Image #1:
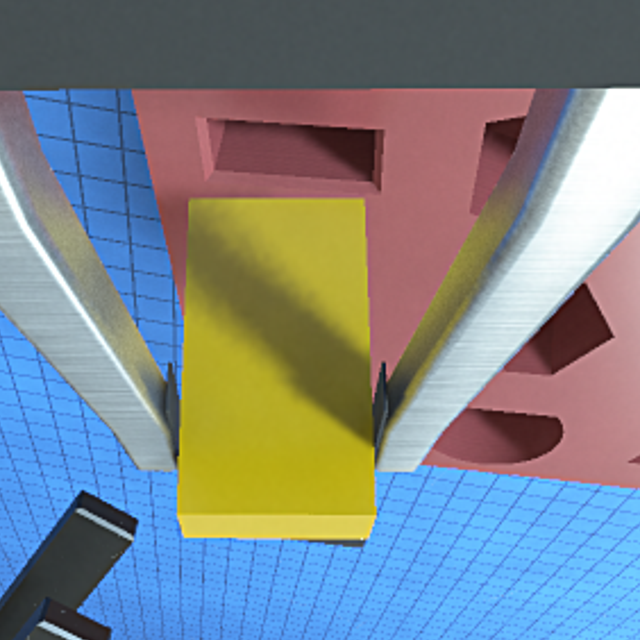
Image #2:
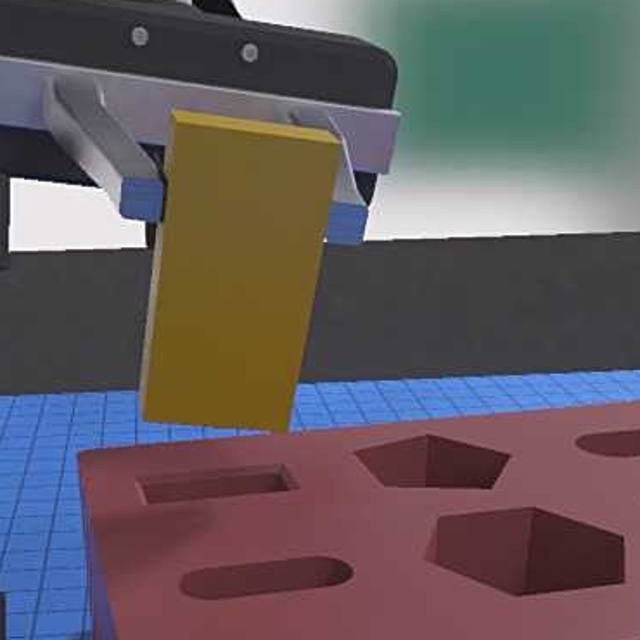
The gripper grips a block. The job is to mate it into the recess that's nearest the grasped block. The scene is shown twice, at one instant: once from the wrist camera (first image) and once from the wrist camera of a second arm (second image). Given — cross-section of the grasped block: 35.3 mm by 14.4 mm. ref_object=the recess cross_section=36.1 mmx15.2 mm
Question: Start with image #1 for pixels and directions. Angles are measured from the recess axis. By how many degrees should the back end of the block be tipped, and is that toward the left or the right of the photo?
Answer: 9.4°, toward the left.

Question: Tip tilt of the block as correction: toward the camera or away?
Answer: As correction, the tip should be tilted 5.0° away from the camera.

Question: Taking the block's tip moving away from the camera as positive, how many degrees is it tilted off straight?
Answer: -5.0°

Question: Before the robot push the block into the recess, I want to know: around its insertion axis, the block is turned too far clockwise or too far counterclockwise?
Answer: Too far clockwise

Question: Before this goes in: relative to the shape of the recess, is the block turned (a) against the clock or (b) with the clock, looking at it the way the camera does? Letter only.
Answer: b
